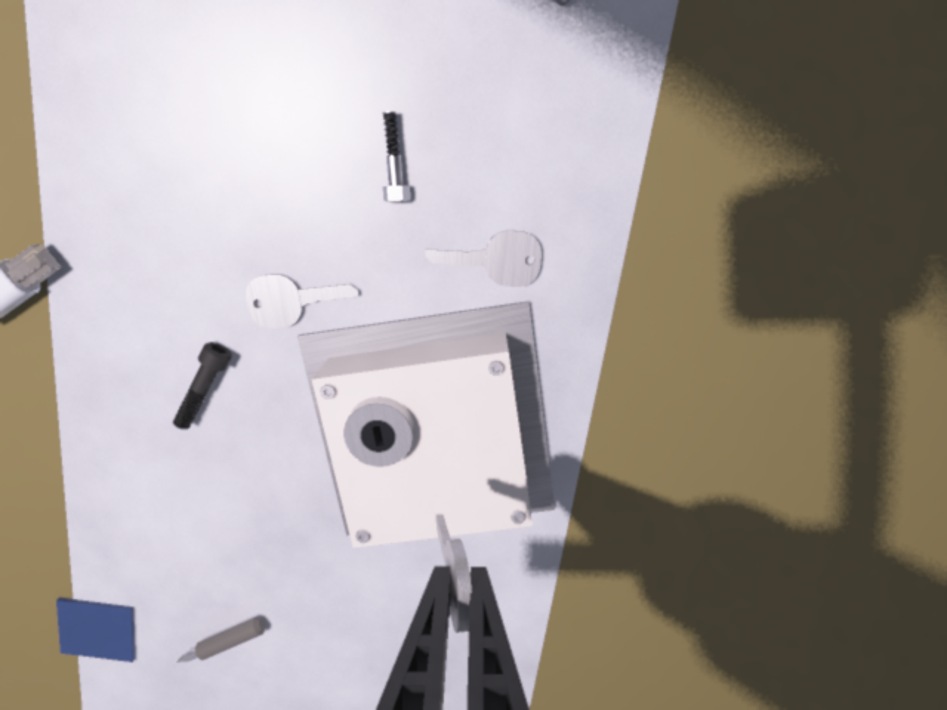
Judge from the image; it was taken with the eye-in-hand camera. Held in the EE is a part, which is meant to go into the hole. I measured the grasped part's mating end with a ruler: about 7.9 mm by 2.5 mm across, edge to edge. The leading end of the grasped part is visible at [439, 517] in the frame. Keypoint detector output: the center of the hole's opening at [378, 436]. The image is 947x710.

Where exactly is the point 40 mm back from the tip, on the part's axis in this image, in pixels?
[460, 593]
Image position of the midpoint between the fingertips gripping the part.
[460, 584]
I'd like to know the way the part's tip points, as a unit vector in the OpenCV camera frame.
[-0.18, -0.27, 0.94]
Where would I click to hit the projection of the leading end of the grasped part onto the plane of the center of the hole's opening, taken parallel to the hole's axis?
[445, 464]
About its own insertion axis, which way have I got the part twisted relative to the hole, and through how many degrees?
Clockwise, through 10 degrees.
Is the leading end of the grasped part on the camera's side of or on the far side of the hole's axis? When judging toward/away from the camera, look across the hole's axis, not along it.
Far side
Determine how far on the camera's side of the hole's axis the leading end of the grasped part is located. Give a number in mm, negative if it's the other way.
-5.1
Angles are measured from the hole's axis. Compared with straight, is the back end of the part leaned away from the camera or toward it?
Toward the camera
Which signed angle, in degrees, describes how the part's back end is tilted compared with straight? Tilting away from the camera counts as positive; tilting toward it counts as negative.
-5°
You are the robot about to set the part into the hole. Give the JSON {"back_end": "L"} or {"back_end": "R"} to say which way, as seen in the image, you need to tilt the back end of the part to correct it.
{"back_end": "L"}
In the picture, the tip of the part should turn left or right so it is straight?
right
